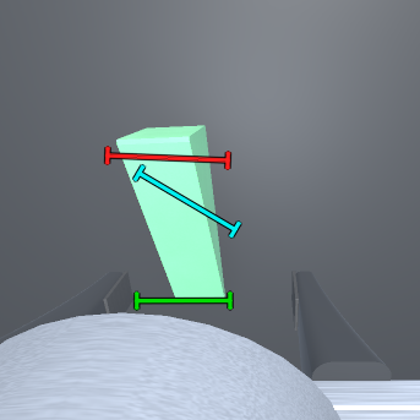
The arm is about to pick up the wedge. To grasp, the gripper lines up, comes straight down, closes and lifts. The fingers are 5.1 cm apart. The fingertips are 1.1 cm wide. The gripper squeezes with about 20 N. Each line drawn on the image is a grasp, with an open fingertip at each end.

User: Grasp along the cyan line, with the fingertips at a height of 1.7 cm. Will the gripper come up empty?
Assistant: Yes
